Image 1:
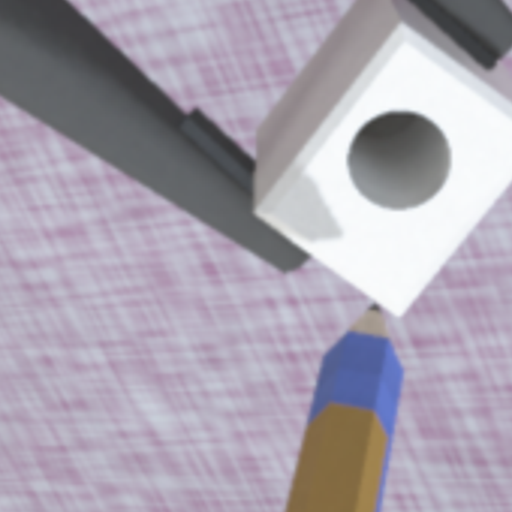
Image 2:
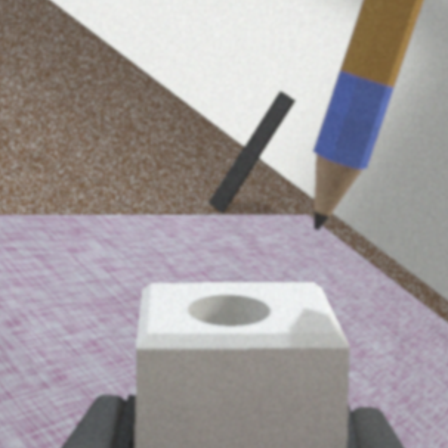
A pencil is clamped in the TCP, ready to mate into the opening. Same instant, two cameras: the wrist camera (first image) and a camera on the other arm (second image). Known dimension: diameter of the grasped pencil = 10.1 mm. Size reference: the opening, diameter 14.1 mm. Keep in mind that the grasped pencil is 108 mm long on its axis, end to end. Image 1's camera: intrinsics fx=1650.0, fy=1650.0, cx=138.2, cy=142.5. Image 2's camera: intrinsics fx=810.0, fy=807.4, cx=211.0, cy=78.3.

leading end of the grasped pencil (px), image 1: (375, 306)
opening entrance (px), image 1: (399, 160)
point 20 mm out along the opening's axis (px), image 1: (411, 200)
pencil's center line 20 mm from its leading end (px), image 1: (356, 397)
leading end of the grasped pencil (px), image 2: (316, 229)
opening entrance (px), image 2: (229, 309)
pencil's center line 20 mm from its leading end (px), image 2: (352, 121)
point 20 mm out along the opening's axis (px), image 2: (230, 192)
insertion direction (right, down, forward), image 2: [-0.01, 0.99, 0.10]
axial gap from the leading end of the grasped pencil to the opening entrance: 1.17 cm
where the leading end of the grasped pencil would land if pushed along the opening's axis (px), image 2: (314, 293)
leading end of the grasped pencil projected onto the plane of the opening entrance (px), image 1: (370, 278)

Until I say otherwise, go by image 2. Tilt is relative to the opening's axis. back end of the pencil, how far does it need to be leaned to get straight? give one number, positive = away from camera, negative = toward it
-3°

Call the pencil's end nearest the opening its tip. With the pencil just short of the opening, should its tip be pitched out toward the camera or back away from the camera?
Back away from the camera

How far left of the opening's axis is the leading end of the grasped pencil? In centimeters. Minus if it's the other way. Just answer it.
-1.46

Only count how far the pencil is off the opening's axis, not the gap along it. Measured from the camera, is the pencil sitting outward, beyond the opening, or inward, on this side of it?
Outward

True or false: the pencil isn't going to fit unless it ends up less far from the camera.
True

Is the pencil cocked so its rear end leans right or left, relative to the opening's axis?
right

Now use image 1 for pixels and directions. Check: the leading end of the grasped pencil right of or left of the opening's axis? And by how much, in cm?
0.75 cm left
